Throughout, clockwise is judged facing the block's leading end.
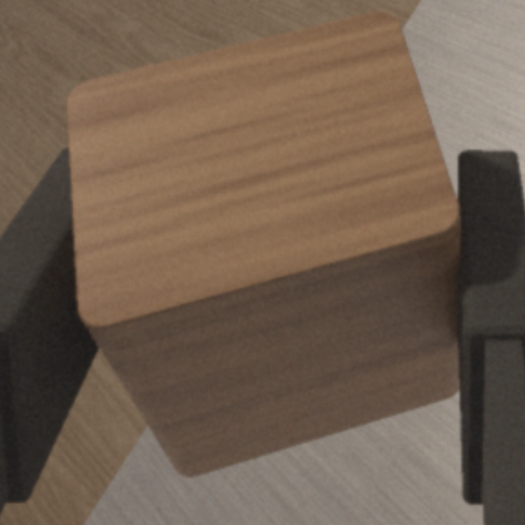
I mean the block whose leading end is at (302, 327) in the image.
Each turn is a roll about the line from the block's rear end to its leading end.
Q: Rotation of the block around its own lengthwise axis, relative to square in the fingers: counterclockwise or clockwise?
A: clockwise
